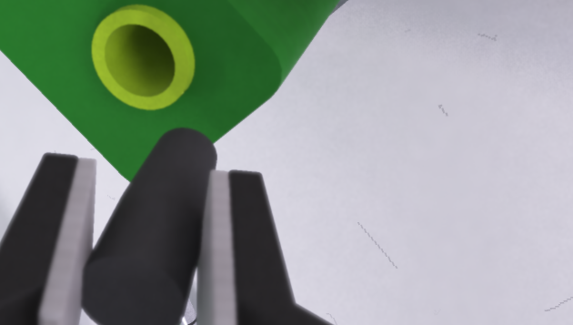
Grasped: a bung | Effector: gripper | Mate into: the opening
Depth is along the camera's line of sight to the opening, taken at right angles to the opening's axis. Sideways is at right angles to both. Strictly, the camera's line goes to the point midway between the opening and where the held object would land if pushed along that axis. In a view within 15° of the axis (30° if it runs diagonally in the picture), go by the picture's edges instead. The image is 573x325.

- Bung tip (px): (186, 154)
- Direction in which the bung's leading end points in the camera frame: [0.18, -0.50, 0.85]

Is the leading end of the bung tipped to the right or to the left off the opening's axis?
Left

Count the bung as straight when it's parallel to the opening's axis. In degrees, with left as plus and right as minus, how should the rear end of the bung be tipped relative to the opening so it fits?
+10°
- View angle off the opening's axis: 36°
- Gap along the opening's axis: 11.0 mm

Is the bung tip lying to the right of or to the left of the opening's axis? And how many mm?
15.7 mm right
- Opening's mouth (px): (139, 61)
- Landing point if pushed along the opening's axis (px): (212, 122)
